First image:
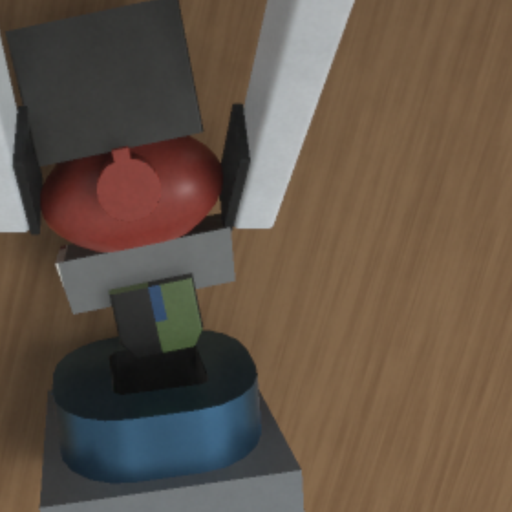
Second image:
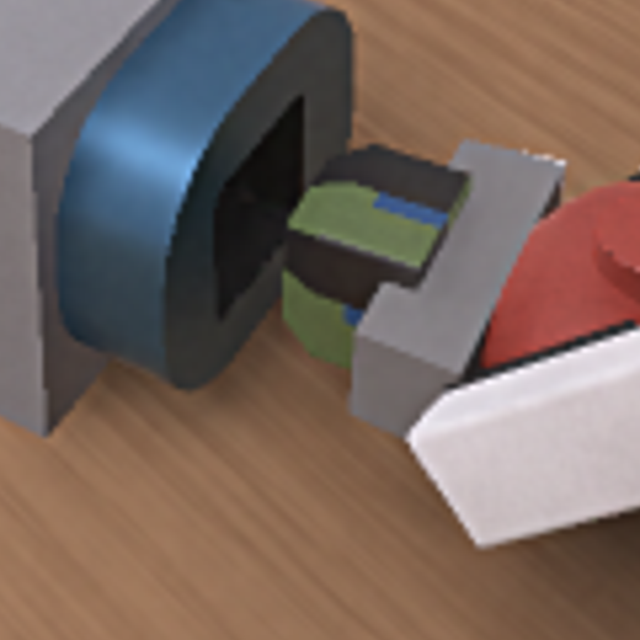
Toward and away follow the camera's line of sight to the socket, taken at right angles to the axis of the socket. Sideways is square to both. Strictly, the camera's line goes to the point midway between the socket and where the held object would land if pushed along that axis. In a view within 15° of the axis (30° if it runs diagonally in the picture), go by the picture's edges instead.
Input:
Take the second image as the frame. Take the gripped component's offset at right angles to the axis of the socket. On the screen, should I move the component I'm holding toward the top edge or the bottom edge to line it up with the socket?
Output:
top
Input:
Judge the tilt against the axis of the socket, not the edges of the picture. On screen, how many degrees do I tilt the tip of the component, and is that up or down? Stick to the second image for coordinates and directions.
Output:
4°, up
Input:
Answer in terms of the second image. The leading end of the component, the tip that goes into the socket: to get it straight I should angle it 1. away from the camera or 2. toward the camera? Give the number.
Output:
1
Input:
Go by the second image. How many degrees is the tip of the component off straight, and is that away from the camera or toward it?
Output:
5°, toward the camera
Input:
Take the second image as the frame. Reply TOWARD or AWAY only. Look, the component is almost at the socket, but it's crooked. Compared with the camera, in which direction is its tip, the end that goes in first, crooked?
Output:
TOWARD
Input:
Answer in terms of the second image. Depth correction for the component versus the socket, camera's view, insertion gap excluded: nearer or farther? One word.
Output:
farther
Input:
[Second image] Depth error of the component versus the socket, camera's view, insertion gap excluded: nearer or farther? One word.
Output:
nearer
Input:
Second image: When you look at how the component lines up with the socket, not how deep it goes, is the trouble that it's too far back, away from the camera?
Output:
No
